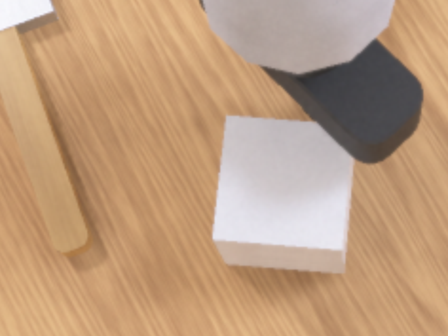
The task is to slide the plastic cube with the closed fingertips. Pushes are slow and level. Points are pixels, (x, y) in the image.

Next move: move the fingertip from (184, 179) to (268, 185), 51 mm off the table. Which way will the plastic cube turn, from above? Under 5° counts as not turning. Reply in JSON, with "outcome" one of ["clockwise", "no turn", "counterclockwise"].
{"outcome": "no turn"}

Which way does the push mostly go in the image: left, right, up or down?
right
